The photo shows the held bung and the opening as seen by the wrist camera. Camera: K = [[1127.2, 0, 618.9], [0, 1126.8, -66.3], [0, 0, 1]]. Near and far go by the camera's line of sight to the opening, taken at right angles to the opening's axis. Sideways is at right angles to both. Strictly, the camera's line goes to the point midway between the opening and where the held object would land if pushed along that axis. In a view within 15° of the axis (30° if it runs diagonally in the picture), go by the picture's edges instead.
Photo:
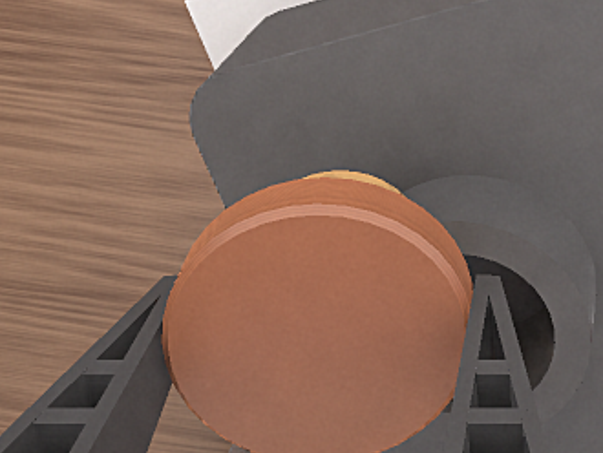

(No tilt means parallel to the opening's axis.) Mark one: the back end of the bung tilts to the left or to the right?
right
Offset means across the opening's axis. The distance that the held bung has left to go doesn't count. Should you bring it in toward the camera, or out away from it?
Out away from it
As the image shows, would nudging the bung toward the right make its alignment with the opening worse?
No
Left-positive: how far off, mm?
21.8 mm
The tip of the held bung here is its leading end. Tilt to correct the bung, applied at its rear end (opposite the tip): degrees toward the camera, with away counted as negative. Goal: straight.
-3°
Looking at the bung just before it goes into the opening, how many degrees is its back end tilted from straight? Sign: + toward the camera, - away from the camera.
+3°
